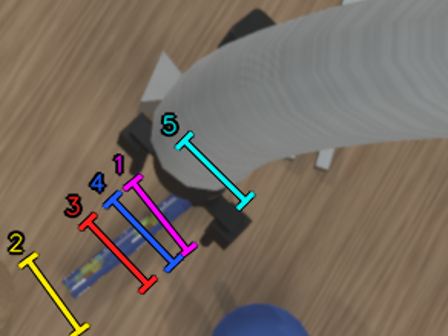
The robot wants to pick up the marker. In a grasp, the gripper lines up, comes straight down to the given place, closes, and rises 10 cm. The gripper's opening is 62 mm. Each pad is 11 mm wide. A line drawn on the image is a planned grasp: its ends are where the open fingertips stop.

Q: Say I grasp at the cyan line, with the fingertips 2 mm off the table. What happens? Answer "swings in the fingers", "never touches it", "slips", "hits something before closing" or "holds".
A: holds
